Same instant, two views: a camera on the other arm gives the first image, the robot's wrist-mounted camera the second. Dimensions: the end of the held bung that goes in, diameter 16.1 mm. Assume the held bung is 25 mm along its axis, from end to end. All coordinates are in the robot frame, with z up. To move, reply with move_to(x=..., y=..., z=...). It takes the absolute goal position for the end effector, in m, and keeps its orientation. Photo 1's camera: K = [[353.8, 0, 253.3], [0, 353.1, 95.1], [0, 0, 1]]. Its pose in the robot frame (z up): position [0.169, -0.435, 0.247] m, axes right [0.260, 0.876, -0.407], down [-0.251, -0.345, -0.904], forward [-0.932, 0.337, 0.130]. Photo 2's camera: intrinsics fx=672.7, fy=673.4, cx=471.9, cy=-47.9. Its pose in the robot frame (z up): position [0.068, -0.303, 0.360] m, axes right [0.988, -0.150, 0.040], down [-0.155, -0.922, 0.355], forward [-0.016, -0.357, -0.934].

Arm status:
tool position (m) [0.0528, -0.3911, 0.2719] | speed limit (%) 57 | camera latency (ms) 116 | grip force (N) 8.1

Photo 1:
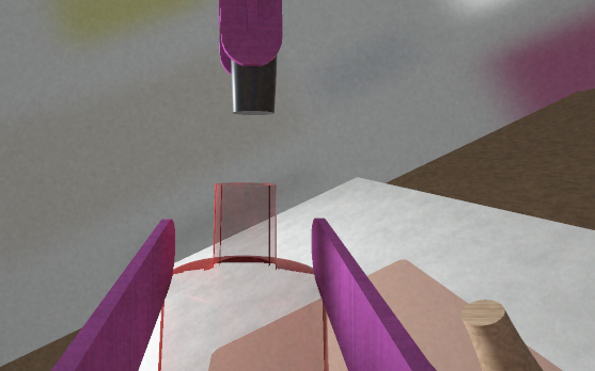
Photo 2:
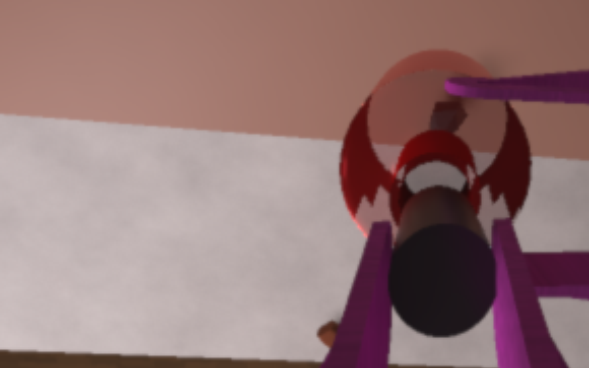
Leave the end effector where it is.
move_to(x=0.0528, y=-0.3911, z=0.2719)
